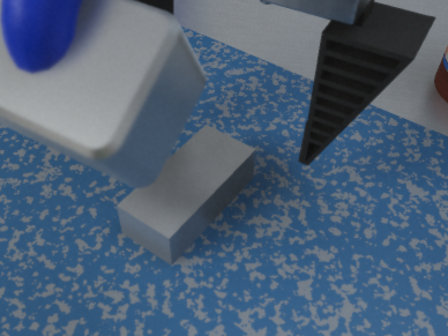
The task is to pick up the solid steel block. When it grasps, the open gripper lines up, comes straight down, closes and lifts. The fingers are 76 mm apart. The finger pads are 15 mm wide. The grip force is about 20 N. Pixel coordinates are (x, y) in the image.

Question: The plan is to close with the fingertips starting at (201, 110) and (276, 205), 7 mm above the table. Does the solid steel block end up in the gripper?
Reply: No
